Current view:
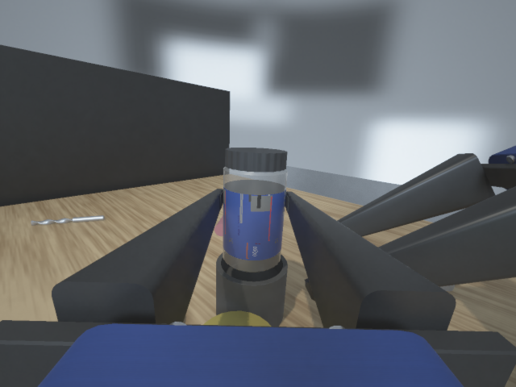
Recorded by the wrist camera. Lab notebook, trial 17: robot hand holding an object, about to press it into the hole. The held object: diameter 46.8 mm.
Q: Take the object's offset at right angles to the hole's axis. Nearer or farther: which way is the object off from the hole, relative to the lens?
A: Nearer
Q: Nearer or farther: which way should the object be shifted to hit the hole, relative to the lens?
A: Farther
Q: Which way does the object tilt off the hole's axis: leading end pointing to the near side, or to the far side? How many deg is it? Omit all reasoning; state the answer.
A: 0.0°
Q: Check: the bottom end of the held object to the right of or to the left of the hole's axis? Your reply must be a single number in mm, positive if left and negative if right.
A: 0.4
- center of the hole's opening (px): (252, 261)
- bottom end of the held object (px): (251, 256)
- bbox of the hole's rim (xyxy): [220, 246, 283, 281]
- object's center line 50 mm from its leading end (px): (254, 198)
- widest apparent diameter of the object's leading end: 52 px
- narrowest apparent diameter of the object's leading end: 28 px
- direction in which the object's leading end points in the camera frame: [-0.04, 0.96, 0.27]
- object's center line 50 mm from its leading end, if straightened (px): (254, 198)
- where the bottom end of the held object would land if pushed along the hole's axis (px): (251, 263)
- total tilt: 0.0°
